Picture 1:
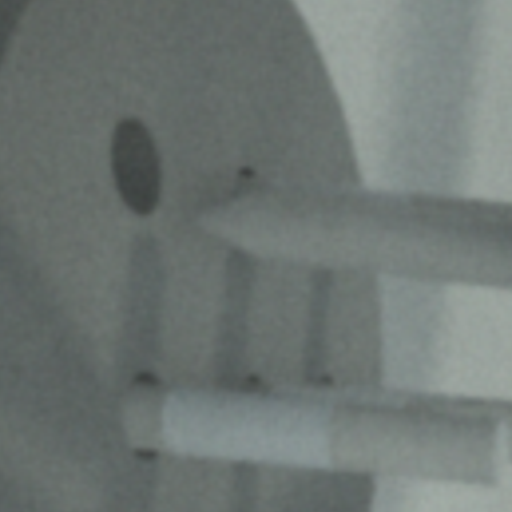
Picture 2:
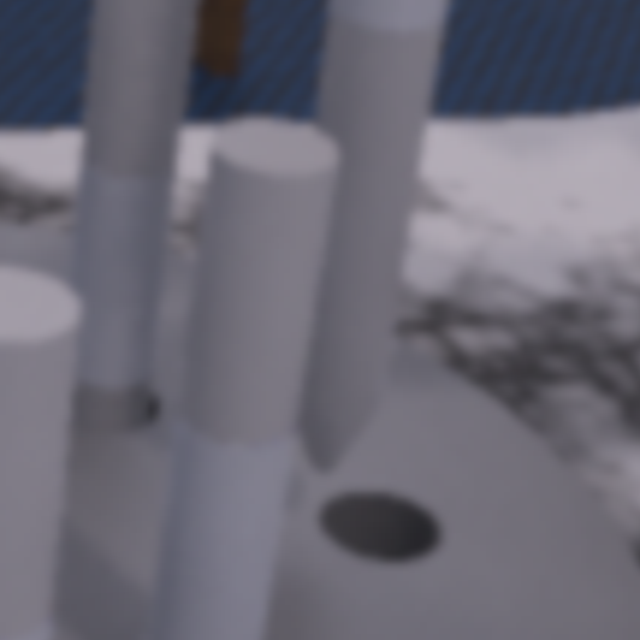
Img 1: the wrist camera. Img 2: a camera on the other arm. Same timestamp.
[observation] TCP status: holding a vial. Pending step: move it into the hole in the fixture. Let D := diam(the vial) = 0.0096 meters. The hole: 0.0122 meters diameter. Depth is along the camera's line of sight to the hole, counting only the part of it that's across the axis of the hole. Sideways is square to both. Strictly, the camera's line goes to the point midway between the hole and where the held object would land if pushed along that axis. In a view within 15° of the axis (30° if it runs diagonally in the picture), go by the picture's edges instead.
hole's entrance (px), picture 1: (137, 167)
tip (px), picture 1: (201, 218)
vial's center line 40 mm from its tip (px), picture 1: (484, 251)
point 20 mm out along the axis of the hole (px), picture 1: (282, 182)
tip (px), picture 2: (322, 466)
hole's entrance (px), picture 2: (380, 525)
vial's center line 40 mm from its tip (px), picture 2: (376, 82)
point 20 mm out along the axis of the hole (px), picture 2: (413, 348)
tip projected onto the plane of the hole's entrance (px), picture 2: (313, 522)
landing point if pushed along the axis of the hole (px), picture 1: (155, 213)
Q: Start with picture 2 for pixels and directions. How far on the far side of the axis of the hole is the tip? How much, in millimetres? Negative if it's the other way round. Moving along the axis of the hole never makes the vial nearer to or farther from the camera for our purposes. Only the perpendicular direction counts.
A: -2
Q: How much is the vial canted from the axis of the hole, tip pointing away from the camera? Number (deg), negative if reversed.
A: 1.5
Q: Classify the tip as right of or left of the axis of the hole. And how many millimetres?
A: left, 6 mm
